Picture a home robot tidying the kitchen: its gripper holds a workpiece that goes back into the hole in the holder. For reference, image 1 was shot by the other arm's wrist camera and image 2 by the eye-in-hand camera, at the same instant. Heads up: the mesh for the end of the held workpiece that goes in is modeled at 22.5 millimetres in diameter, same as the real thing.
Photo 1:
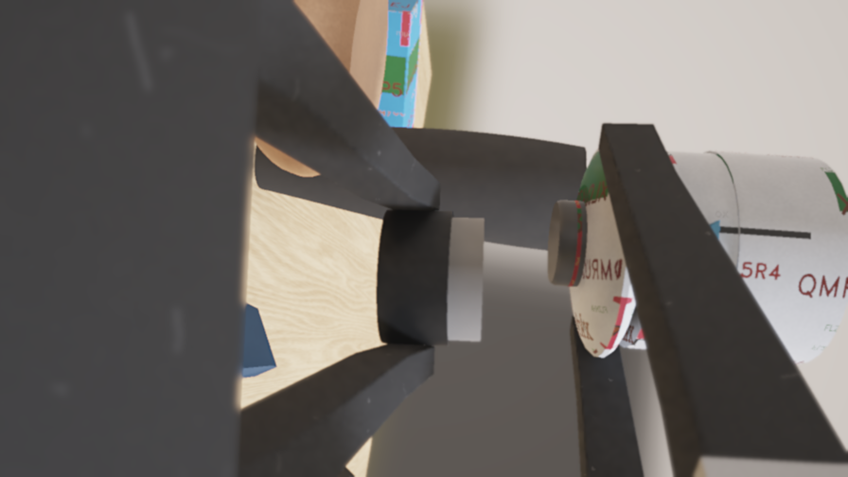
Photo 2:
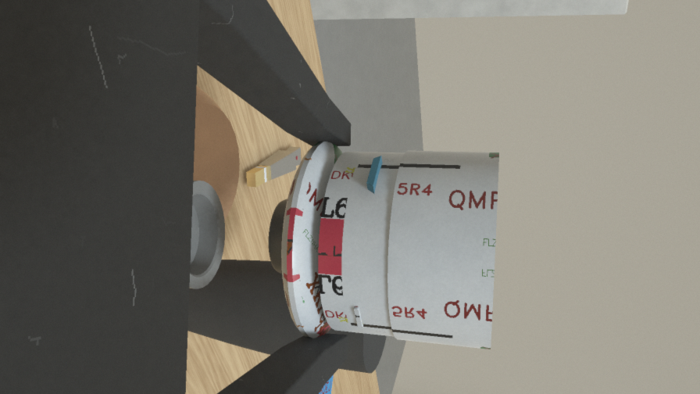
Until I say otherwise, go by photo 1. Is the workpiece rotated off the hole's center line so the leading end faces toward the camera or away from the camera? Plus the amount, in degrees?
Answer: toward, 1°

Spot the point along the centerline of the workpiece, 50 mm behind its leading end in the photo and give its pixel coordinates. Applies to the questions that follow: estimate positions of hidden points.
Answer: (747,256)

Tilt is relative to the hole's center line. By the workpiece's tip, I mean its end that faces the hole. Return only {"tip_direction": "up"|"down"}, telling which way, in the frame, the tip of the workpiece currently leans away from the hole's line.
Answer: {"tip_direction": "up"}

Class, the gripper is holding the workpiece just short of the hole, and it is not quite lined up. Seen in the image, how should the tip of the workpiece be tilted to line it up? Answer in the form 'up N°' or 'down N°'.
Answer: down 2°

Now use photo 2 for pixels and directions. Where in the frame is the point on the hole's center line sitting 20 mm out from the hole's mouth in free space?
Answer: (267,235)

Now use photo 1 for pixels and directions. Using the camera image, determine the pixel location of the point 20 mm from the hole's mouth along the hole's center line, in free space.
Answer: (564,282)

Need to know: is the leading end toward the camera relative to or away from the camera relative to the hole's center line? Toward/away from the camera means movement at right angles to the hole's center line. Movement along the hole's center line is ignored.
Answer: away

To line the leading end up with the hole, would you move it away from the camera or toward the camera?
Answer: toward

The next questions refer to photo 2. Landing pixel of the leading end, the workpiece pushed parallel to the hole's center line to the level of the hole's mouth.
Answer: (226,235)

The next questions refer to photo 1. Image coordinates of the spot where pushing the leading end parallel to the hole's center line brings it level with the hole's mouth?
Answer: (483,240)

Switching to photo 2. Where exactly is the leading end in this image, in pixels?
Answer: (282,236)

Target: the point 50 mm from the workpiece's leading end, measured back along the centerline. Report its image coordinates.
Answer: (449,246)

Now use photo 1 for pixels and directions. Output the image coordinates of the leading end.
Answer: (553,242)

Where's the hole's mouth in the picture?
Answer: (482,279)

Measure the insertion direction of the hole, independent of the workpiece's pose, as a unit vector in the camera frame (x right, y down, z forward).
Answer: [-1.00, -0.03, 0.08]

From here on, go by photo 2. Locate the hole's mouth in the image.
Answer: (200,234)
